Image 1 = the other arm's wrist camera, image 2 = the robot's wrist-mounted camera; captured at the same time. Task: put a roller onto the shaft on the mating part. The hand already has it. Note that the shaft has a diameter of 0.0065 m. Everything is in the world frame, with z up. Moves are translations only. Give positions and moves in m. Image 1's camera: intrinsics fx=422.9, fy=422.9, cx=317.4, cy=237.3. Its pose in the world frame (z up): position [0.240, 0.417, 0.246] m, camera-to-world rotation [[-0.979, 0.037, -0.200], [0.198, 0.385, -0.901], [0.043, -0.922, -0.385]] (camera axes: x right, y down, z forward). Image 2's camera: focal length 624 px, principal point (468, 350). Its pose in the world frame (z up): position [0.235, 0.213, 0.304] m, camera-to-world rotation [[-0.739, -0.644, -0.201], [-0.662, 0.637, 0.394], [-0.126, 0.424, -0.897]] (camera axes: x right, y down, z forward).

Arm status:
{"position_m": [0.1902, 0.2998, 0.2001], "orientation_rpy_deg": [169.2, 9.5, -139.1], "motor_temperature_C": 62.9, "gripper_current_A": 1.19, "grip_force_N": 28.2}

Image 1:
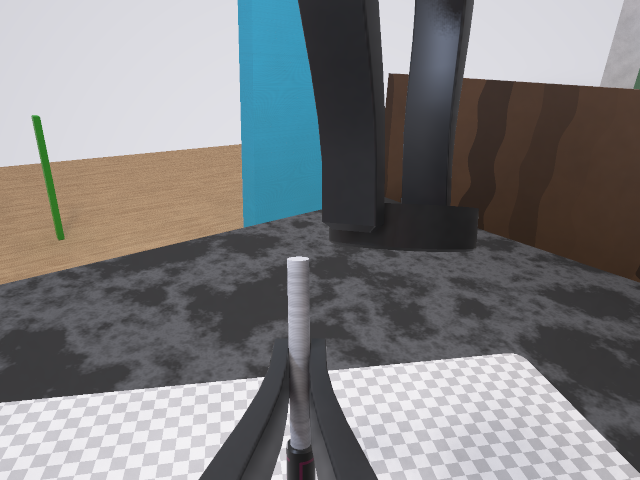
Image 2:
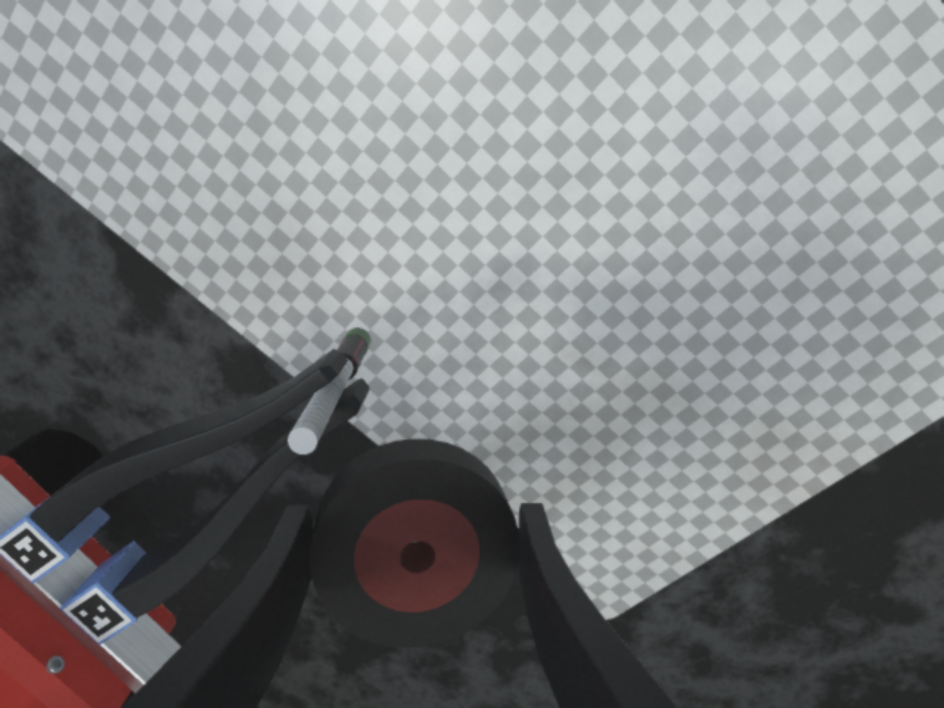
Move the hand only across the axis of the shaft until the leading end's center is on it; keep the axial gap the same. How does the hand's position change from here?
[0.0323, 0.0011, 0.0003]
